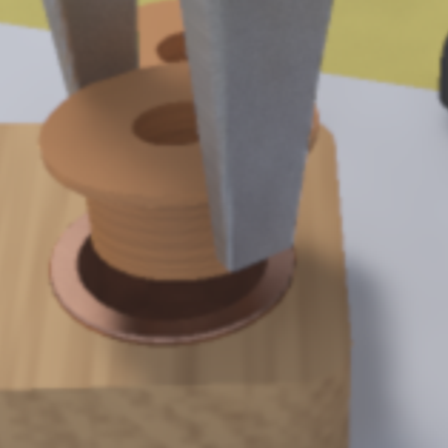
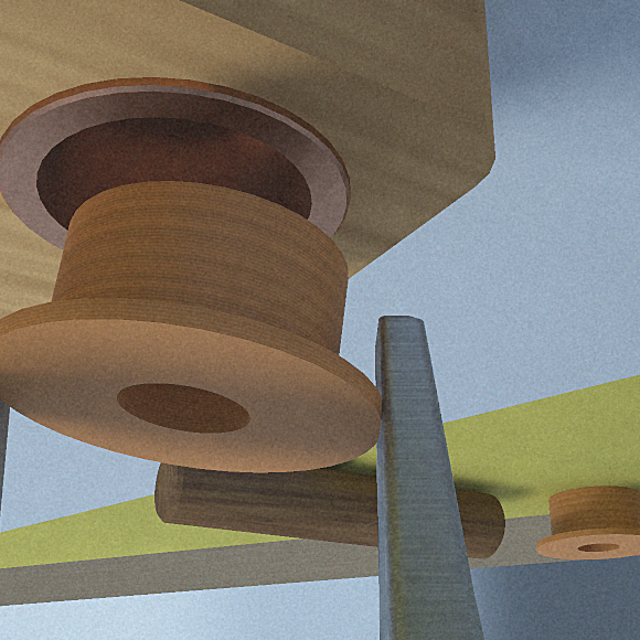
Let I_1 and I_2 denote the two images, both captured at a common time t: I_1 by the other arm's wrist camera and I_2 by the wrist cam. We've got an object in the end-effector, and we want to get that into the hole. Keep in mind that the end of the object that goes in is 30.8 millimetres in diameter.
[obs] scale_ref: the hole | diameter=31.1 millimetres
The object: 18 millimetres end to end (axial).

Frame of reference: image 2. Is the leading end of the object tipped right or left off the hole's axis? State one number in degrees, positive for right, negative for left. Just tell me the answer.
7
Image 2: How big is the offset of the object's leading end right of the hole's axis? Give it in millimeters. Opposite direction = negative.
4.0
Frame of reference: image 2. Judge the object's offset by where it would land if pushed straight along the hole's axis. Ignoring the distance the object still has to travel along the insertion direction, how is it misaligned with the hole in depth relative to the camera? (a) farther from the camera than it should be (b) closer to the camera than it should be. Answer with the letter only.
b
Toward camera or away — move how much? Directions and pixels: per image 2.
2.0 mm away from the camera.
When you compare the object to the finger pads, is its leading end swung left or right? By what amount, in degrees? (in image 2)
Right, 7°
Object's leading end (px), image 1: (190, 225)
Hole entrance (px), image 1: (172, 257)
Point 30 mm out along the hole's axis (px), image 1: (159, 96)
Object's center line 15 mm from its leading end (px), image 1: (180, 138)
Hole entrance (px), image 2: (176, 201)
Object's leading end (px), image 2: (209, 262)
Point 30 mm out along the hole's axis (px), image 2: (162, 451)
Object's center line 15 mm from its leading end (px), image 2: (187, 387)
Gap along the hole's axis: 8.6 mm
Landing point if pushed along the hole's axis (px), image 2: (212, 194)
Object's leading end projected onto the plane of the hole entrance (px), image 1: (193, 268)
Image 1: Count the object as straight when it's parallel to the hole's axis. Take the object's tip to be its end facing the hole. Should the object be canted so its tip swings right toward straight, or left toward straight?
Left
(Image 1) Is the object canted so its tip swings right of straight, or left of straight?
Right
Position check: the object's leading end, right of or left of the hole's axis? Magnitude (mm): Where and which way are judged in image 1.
Right, 3.2 mm
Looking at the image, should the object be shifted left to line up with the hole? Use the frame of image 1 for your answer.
Yes
